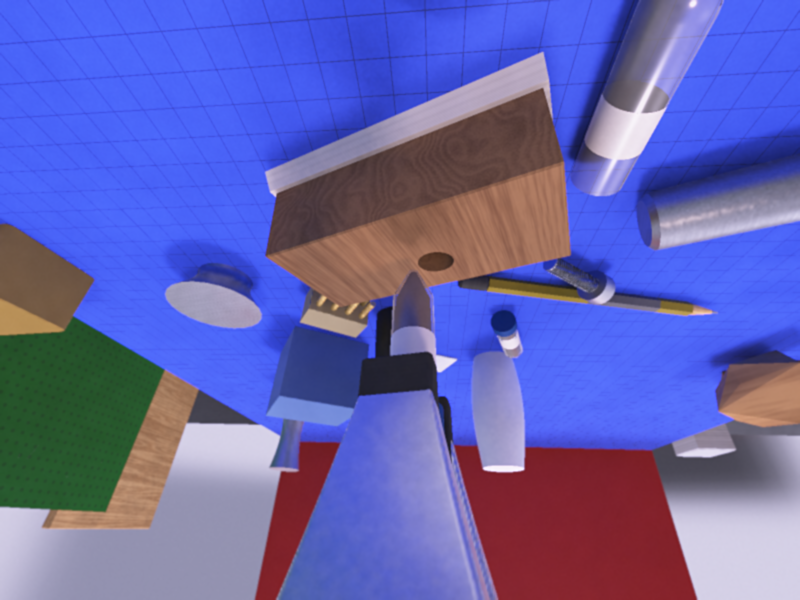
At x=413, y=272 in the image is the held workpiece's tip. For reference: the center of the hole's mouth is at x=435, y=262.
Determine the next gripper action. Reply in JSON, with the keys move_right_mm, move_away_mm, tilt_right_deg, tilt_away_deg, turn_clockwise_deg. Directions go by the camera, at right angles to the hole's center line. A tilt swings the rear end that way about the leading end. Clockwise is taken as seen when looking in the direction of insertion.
{"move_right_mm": 7.6, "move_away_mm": 8.9, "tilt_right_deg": 1, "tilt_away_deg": 14, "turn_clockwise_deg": 0}
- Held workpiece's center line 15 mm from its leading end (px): x=413, y=309
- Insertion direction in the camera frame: [-0.01, -0.90, 0.43]
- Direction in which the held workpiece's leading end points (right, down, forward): [0.02, -0.77, 0.63]
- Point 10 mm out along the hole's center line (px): x=437, y=287

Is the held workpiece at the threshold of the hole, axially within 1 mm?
No
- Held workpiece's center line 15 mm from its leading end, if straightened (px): x=414, y=315
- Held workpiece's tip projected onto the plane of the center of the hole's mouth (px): x=412, y=248
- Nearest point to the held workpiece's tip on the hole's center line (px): x=437, y=284
